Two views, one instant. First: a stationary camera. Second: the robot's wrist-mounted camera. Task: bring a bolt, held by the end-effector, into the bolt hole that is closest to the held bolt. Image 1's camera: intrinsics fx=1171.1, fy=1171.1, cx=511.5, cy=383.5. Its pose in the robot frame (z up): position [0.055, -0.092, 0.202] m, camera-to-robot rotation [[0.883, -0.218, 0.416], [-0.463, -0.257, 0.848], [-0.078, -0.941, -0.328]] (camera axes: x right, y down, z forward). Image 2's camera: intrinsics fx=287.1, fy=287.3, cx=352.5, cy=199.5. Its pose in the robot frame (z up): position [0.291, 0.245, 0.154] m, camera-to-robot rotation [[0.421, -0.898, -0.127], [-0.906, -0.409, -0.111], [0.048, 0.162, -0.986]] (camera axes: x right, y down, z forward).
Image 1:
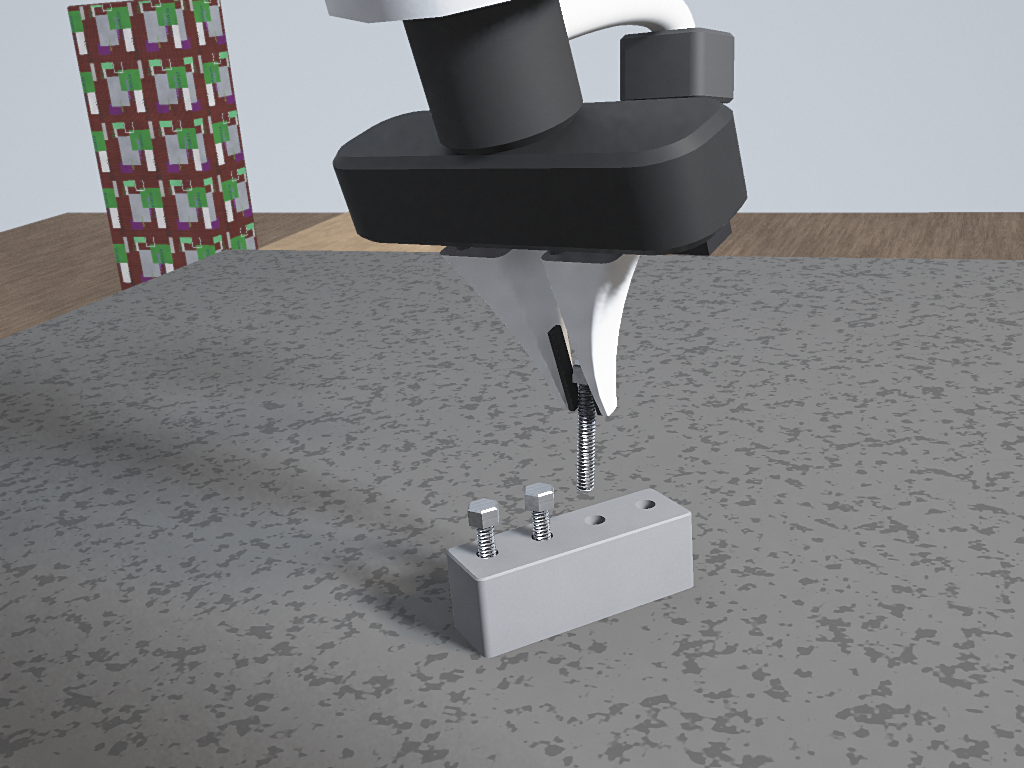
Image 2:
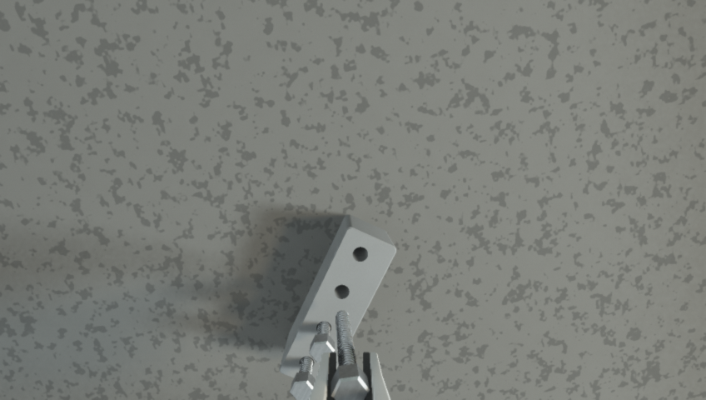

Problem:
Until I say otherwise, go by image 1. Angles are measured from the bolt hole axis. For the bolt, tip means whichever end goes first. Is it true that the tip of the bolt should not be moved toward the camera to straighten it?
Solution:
Yes
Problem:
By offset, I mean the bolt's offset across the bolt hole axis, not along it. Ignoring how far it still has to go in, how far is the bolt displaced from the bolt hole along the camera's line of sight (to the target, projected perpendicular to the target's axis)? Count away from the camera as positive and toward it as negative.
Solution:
-3.6 mm
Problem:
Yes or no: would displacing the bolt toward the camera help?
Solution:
No
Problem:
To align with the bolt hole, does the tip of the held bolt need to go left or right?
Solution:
Right
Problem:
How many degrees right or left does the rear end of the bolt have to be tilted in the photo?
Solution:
4° left.
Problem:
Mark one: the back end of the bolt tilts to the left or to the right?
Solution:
right
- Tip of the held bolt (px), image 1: (585, 488)
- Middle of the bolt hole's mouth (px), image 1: (594, 519)
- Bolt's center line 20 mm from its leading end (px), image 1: (586, 431)
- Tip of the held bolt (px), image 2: (342, 316)
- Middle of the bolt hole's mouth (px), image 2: (341, 291)
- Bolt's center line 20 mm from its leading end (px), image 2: (345, 344)
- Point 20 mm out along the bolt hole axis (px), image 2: (342, 315)
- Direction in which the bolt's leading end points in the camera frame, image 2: [-0.09, -0.09, 0.99]
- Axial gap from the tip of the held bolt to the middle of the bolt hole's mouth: 13.3 mm
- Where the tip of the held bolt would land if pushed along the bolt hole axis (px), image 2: (342, 300)
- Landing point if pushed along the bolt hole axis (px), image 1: (587, 525)
